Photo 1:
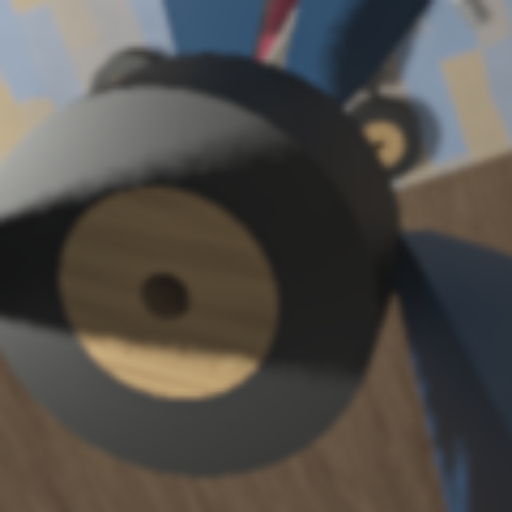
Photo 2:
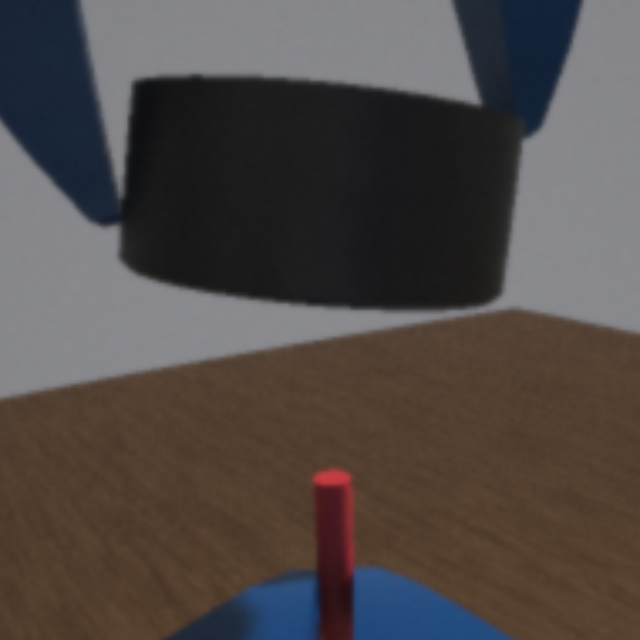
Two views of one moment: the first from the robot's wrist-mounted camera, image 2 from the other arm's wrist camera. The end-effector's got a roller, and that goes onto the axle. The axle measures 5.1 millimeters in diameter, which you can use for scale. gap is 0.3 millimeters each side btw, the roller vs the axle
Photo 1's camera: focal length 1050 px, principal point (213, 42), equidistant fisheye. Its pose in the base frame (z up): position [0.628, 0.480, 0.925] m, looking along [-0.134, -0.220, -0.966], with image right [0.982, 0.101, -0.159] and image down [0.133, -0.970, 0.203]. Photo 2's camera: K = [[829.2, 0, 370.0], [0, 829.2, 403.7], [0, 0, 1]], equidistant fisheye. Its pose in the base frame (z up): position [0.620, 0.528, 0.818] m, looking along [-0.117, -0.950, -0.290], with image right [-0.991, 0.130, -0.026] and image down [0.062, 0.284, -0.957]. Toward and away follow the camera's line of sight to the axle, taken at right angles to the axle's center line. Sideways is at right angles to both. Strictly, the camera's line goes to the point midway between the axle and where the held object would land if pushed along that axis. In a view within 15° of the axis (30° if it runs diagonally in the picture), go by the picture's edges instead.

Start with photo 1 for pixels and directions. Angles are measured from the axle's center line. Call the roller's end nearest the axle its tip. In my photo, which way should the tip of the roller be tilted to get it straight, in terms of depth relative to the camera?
Away from the camera
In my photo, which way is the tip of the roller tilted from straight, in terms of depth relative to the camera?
Toward the camera
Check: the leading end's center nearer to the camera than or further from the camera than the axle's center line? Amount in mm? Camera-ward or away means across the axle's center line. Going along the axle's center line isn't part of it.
3.9 mm nearer
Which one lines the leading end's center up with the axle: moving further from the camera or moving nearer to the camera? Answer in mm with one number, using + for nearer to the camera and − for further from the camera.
-3.9
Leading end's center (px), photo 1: (220, 231)
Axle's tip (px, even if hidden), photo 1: (234, 186)
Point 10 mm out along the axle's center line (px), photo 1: (224, 207)
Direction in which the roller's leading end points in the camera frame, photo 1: [0.29, -0.17, 0.94]
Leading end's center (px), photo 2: (310, 273)
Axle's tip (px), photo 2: (331, 477)
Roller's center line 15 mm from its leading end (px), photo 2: (323, 149)
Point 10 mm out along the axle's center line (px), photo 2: (329, 407)
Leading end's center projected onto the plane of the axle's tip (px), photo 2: (318, 489)
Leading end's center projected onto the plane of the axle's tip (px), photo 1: (249, 167)
